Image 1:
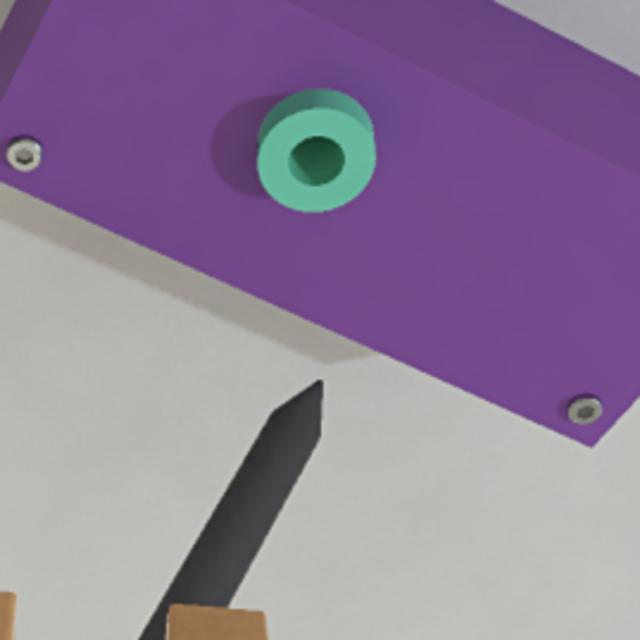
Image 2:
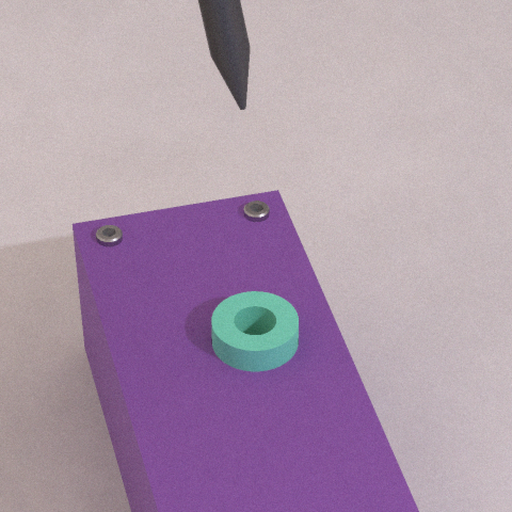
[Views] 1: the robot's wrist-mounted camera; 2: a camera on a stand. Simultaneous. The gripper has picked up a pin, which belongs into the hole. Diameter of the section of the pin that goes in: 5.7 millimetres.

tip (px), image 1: (319, 382)
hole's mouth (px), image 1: (316, 161)
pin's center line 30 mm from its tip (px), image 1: (221, 555)
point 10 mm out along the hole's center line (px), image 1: (319, 206)
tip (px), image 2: (243, 108)
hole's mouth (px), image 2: (255, 320)
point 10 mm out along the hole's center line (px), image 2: (255, 273)
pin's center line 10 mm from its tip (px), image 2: (228, 41)
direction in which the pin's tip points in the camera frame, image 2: [0.18, 0.85, 0.49]
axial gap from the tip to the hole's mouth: 41.6 mm
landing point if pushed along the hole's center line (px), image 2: (244, 321)
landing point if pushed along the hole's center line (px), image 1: (307, 171)
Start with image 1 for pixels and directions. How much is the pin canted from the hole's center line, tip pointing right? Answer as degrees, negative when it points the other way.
19.5
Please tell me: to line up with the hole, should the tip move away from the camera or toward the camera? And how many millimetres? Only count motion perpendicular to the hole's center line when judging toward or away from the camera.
toward, 1.3 mm
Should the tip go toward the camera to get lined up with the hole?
yes
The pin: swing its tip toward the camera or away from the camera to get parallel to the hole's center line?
toward
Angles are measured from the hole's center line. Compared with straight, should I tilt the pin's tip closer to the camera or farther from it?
Closer to the camera.
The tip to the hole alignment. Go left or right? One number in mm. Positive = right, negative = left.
1.1
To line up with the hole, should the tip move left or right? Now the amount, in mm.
right, 1.1 mm
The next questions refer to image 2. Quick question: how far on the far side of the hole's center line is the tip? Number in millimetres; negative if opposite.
-0.3
